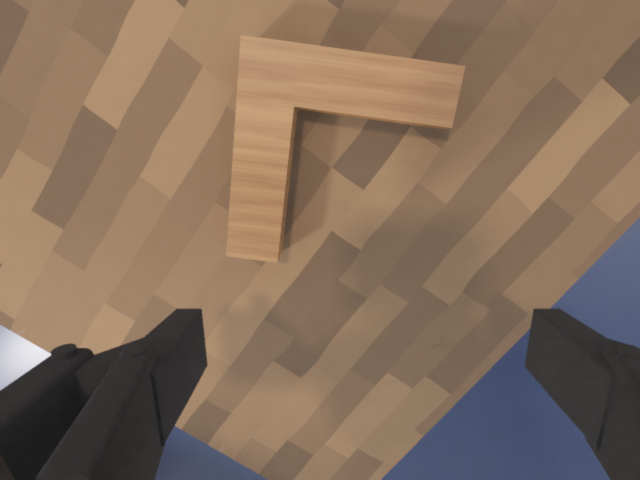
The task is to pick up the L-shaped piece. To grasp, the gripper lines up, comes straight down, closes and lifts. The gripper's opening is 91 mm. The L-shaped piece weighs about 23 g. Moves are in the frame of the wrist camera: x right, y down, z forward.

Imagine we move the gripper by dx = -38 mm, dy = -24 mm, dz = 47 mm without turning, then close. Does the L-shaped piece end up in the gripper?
Yes.

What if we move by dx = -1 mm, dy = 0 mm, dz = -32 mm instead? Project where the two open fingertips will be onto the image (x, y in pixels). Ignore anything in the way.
(151, 381) and (620, 383)
